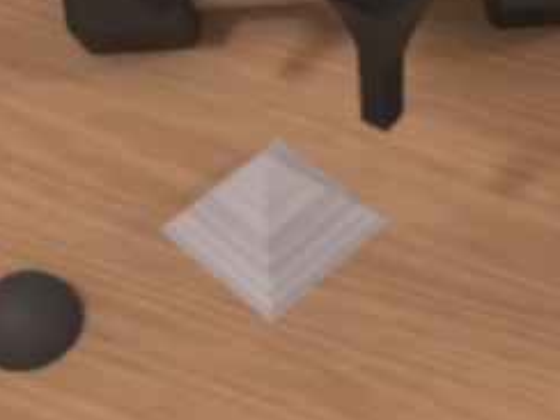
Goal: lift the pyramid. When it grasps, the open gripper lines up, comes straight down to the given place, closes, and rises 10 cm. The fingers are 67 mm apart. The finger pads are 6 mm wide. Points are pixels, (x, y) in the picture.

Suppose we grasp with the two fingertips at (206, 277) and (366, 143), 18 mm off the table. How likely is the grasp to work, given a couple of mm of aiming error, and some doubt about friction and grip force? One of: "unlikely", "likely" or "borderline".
borderline
